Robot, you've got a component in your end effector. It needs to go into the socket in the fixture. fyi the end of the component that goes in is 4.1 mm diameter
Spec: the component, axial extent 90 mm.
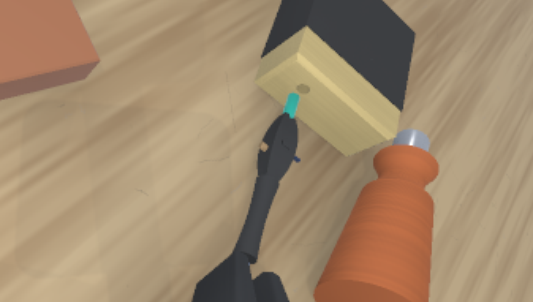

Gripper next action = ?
Shift the component 0.0022 m right and 0.0033 m to the near side. Then slide it straight in.

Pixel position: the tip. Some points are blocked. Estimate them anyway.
[294, 96]

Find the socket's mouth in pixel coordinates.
[303, 89]

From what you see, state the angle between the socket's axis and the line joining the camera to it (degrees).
47 degrees

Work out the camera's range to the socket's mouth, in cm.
17.9 cm

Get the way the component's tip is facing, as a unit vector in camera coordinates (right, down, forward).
[0.32, -0.82, 0.47]

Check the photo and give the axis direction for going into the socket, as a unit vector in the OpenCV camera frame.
[0.32, -0.82, 0.47]

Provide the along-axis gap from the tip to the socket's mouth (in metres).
0.0014 m

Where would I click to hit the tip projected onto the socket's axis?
[302, 92]

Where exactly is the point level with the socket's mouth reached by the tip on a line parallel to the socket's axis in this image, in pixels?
[294, 93]
